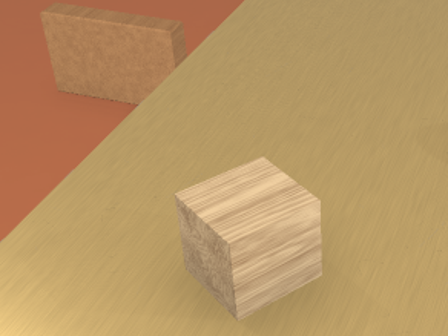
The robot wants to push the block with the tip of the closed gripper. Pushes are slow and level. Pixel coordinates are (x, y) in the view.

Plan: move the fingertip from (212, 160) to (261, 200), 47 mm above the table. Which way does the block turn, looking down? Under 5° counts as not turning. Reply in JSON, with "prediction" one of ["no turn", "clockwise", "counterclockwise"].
{"prediction": "clockwise"}
